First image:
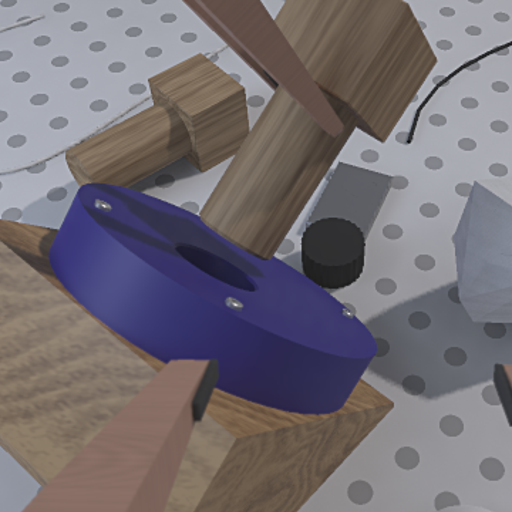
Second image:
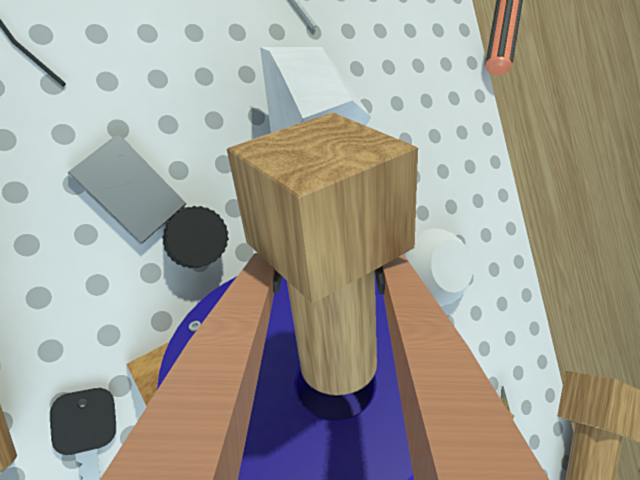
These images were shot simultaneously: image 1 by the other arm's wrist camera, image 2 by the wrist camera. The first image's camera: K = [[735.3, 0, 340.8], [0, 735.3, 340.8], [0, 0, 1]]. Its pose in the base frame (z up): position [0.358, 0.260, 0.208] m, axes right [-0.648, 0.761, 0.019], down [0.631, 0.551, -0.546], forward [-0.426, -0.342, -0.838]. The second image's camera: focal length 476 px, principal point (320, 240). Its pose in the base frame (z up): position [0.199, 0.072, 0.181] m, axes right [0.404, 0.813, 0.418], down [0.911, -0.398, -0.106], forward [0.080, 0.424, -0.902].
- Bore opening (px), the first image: (217, 266)
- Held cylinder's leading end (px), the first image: (233, 239)
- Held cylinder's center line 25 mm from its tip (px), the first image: (274, 174)
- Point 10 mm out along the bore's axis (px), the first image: (231, 240)
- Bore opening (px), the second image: (335, 382)
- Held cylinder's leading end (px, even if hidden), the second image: (338, 365)
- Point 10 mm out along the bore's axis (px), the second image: (334, 366)
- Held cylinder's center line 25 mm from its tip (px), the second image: (334, 315)
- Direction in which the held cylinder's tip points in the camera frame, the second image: [0.08, 0.81, 0.57]
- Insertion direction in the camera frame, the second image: [0.03, 0.76, 0.65]
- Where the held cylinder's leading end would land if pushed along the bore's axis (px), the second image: (339, 382)
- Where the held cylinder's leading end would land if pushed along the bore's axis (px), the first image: (217, 268)
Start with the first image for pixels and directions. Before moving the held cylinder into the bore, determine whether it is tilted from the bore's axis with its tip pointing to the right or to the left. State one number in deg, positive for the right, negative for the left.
-4
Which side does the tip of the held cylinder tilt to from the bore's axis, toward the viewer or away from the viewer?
Toward
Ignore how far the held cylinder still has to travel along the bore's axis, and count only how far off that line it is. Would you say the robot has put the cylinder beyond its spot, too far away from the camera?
No
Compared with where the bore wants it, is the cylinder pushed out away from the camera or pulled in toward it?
Pulled in
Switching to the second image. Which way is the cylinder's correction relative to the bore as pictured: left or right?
Left
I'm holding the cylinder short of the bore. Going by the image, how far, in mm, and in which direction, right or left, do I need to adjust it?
1.5 mm, left
